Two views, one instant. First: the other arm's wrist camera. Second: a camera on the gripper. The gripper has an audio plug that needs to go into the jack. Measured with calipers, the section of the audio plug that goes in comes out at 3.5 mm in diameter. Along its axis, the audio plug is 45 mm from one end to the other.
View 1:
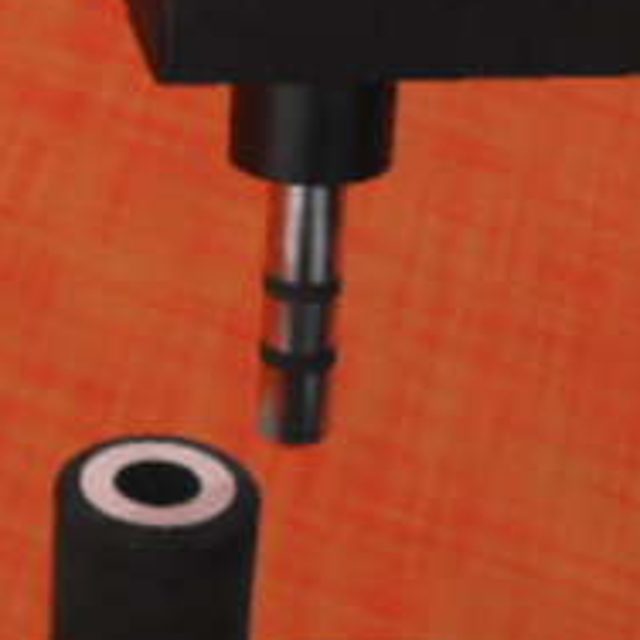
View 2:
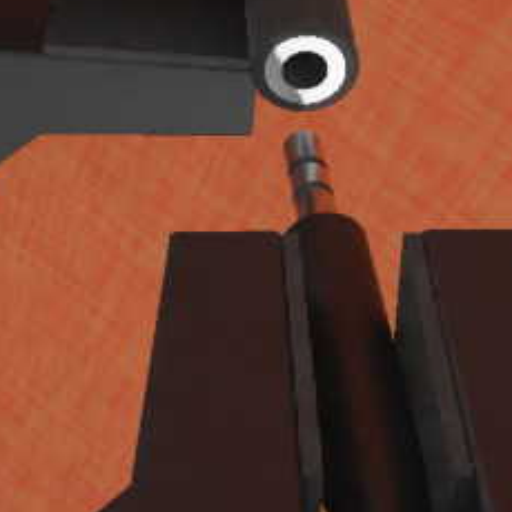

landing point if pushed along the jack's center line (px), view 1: [288, 483]
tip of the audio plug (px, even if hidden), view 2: [301, 142]
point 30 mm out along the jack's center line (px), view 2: [336, 314]

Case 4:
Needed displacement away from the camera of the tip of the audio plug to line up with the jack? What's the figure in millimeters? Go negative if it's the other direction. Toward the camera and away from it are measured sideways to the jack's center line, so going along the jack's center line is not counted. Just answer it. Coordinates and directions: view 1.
-1.1

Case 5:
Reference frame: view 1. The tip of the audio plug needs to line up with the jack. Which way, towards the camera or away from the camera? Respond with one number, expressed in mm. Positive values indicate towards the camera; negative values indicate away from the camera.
1.1
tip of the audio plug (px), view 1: [292, 437]
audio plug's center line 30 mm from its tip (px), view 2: [356, 399]

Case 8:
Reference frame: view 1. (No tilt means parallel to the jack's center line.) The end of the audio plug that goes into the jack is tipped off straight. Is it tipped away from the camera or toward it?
toward

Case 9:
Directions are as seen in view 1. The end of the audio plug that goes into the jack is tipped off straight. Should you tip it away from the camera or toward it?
away
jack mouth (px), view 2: [304, 70]
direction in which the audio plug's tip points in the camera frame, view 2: [-0.04, -0.48, 0.88]

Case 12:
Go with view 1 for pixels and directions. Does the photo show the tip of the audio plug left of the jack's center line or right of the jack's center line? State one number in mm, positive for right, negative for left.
6.1

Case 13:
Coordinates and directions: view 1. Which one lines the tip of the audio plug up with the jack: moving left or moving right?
left
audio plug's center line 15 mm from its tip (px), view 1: [310, 136]
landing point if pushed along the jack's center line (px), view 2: [299, 125]
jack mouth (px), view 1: [157, 483]
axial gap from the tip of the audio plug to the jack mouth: 2.6 mm
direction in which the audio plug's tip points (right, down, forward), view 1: [0.02, 0.91, 0.41]
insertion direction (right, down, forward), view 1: [0.00, 0.89, 0.46]
